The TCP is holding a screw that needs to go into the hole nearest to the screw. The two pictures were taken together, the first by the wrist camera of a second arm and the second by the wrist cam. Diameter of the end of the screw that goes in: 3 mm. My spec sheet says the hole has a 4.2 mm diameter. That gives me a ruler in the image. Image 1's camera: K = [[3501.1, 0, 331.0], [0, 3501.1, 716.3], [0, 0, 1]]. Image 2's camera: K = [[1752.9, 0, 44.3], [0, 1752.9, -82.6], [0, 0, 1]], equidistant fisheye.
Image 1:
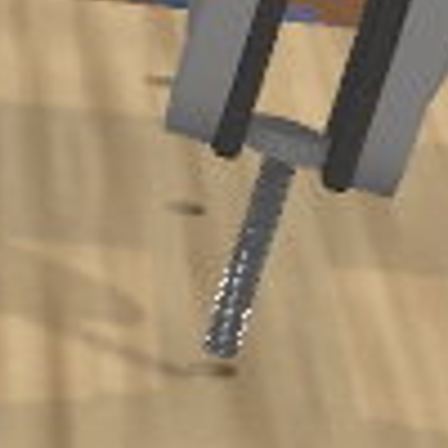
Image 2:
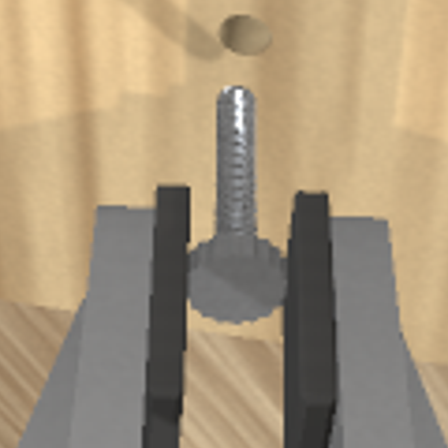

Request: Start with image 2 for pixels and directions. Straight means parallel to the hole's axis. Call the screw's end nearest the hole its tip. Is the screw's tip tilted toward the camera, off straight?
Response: No.
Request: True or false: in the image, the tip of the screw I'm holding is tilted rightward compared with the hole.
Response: False
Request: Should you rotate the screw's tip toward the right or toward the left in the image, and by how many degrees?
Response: Toward the right, 9°
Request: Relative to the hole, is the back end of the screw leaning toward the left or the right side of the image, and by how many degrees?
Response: Toward the right side, 9 degrees
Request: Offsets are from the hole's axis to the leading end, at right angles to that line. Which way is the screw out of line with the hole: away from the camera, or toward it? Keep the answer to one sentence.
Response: It is out of line away from the camera.
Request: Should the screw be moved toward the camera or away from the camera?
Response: toward the camera
